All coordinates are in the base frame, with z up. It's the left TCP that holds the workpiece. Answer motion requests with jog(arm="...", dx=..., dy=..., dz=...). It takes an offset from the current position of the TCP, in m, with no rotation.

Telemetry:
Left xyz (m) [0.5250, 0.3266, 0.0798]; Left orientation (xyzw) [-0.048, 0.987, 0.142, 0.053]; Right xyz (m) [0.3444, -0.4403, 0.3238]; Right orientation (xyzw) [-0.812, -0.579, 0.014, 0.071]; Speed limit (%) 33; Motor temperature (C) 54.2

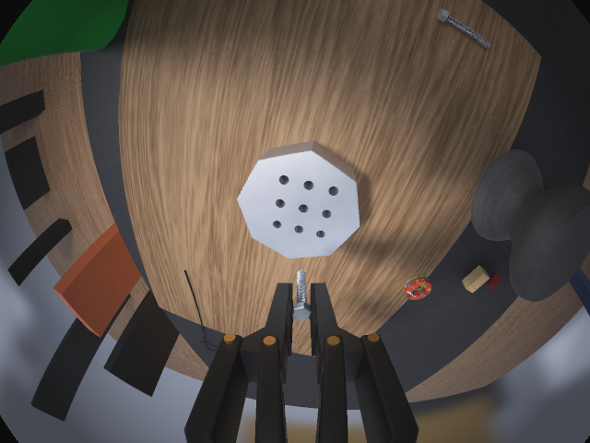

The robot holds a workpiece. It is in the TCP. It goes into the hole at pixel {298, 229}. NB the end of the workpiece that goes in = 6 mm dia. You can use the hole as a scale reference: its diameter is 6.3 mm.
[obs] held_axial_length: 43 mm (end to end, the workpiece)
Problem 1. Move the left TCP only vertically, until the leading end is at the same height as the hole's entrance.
jog(arm="left", dx=0.0000, dy=0.0000, dz=-0.0228)
